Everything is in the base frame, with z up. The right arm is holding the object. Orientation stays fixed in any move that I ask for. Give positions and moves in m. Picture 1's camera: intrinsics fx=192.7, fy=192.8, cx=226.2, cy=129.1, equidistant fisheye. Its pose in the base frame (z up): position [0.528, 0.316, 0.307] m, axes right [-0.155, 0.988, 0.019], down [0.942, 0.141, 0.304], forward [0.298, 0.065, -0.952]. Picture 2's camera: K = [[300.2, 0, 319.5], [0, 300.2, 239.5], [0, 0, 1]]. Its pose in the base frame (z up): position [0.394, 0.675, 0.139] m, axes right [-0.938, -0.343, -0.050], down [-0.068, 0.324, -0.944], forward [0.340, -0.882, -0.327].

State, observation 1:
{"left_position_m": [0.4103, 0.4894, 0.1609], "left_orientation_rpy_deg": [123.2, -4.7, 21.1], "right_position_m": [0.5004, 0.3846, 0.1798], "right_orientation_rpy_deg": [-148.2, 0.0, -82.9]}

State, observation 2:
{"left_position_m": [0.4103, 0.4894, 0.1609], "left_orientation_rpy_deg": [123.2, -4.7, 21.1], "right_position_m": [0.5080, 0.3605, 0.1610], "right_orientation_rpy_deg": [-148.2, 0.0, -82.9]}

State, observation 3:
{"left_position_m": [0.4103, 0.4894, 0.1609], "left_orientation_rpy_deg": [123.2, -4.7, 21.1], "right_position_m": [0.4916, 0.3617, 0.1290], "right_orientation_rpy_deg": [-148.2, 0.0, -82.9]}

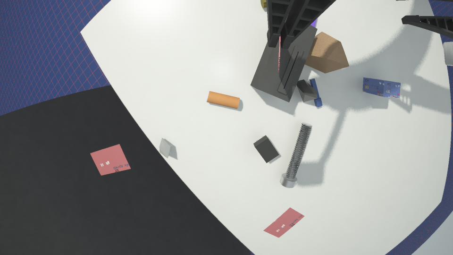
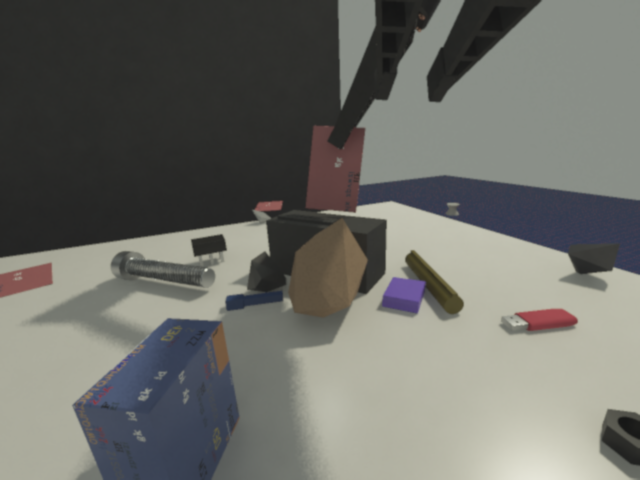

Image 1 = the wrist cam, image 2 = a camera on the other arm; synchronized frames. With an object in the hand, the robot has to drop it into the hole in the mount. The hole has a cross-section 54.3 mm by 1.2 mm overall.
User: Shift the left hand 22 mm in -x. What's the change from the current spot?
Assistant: [-0.0220, 0.0000, 0.0000]
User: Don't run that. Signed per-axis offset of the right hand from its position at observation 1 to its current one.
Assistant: [-0.0088, -0.0229, -0.0508]
